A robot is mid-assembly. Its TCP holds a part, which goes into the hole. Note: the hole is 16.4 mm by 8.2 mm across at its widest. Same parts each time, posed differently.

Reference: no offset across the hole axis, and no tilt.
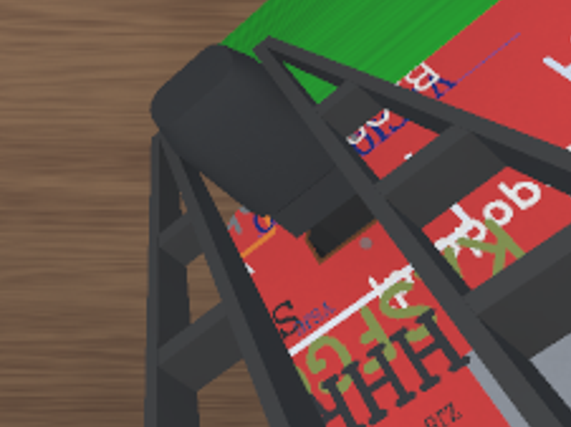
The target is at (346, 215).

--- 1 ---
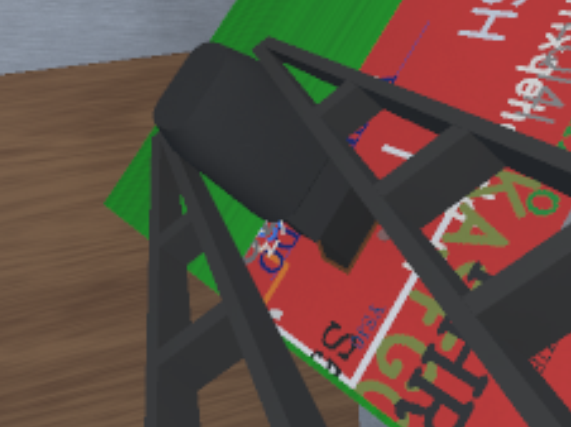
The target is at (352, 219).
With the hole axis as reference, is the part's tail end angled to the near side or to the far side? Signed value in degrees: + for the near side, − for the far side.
0

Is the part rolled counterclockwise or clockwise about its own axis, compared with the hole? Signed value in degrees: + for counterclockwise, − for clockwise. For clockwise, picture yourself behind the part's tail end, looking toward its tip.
0

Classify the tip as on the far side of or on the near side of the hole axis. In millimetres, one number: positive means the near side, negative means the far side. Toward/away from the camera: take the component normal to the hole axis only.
0.1

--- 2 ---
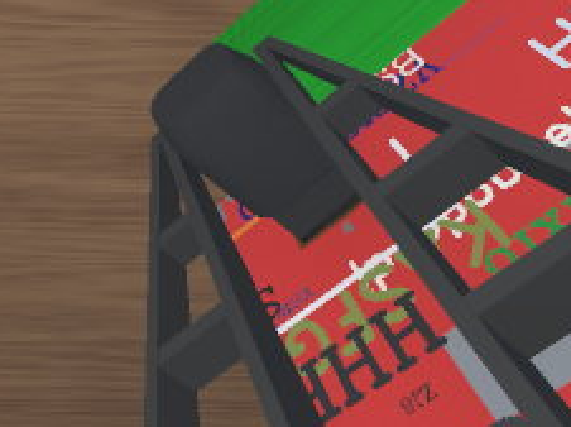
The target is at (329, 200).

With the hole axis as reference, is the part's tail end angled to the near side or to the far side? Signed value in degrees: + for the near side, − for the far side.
1

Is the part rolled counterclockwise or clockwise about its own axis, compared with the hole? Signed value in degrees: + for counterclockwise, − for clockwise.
4

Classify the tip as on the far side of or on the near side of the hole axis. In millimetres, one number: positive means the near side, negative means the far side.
-0.1

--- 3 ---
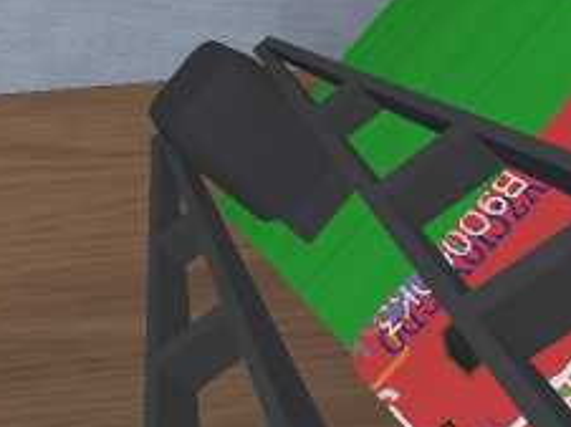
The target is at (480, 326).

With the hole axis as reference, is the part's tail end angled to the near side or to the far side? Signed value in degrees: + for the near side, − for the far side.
-3

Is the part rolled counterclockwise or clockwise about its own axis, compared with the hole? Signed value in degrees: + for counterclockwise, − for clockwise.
2

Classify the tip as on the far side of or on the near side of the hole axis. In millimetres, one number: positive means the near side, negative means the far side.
-0.1

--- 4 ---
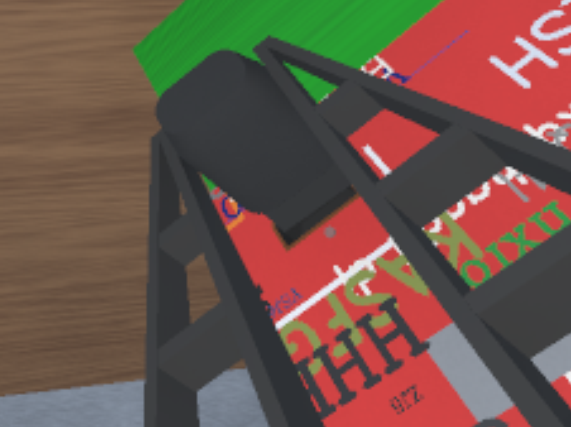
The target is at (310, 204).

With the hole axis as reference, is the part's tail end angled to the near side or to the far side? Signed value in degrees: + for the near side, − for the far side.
1

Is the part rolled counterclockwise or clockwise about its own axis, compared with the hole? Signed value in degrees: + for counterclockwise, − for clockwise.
0

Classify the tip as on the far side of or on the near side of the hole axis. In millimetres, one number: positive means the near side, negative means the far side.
4.3

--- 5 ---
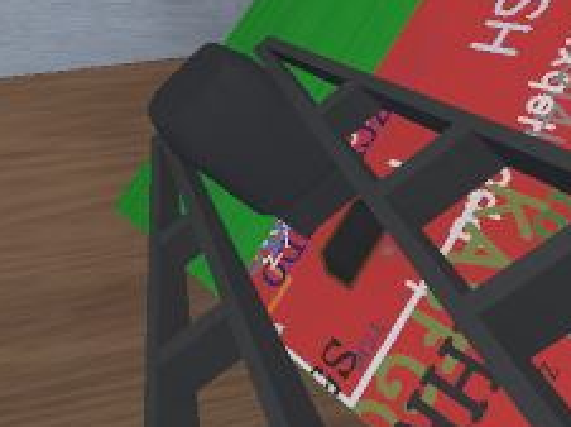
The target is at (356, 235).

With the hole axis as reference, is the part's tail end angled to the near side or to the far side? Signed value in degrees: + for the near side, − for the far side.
-2

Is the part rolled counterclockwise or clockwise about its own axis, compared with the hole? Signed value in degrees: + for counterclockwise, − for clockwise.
-24

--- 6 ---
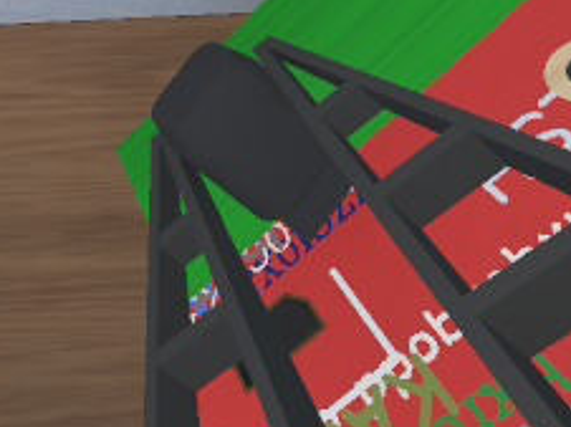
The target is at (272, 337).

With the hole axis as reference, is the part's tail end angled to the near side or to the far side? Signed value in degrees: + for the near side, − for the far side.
-1

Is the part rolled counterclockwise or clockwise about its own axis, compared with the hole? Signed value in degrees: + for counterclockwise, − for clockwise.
14

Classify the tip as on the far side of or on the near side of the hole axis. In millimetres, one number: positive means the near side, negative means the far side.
-5.9

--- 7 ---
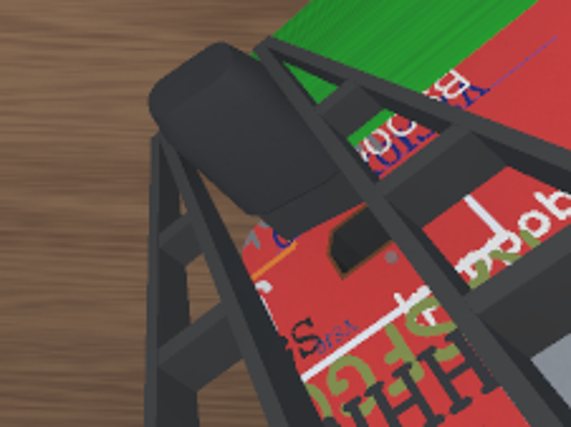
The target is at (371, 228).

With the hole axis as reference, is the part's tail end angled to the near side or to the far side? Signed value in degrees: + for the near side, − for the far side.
0

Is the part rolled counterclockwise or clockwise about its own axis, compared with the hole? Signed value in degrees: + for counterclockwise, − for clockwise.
-10

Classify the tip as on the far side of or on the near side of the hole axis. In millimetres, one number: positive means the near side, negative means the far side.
-5.1
